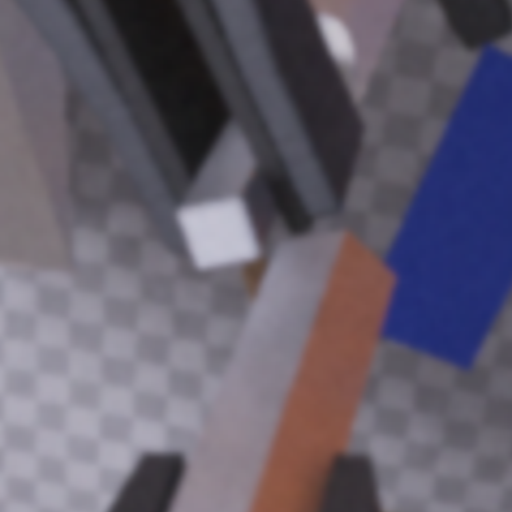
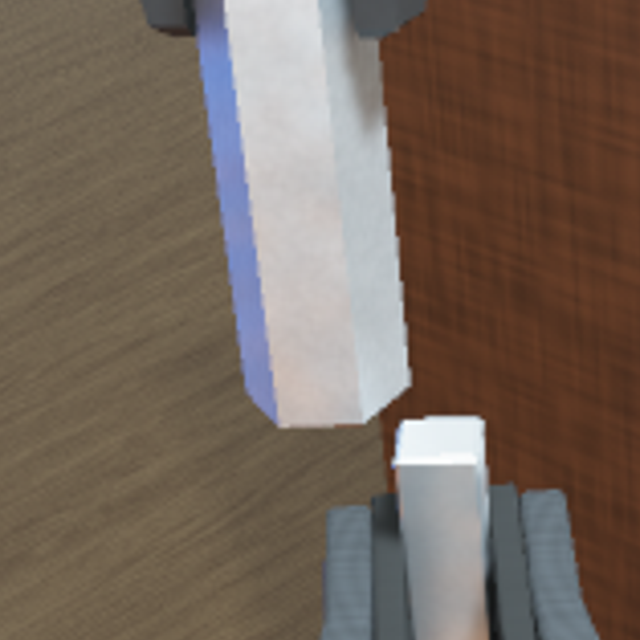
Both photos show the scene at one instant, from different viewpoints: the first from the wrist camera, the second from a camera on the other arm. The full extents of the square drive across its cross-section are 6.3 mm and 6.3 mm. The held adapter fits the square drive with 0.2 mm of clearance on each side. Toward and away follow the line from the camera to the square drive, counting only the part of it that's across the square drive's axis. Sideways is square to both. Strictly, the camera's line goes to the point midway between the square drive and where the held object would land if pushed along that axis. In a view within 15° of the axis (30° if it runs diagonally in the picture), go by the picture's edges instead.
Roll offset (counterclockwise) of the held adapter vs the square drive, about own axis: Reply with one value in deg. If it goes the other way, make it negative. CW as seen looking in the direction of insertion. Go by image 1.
0
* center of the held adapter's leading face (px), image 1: (330, 286)
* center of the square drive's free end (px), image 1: (217, 236)
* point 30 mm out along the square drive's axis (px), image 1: (128, 424)
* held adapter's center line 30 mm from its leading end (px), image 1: (263, 482)
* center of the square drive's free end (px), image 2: (438, 436)
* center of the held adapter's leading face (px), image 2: (328, 392)
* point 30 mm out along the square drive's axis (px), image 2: (405, 52)
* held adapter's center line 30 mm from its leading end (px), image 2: (284, 18)
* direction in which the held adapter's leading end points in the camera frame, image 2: [0.11, 0.79, 0.60]
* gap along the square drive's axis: 0 mm
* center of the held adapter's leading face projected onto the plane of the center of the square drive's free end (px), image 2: (328, 394)
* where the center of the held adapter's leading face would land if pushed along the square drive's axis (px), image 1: (330, 285)
